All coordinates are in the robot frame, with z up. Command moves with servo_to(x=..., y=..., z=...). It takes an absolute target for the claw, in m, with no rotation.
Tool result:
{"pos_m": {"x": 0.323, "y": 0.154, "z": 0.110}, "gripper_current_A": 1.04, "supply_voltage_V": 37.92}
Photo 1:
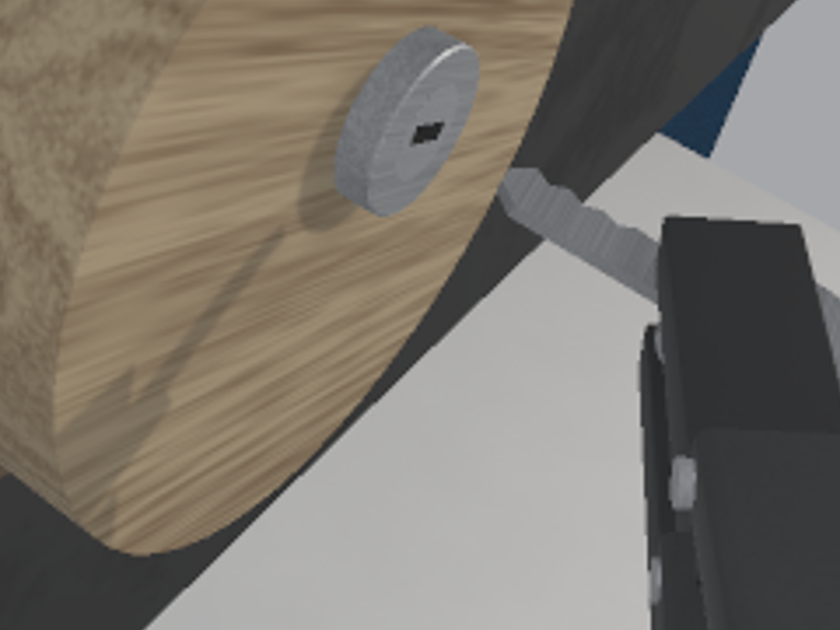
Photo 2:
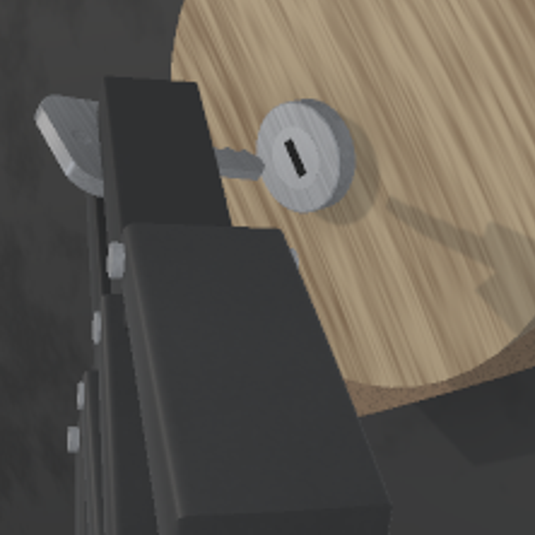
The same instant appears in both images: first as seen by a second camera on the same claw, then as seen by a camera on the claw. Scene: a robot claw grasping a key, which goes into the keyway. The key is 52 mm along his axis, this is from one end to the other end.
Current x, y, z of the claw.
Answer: {"x": 0.323, "y": 0.154, "z": 0.110}
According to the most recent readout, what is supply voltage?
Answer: 37.92 V
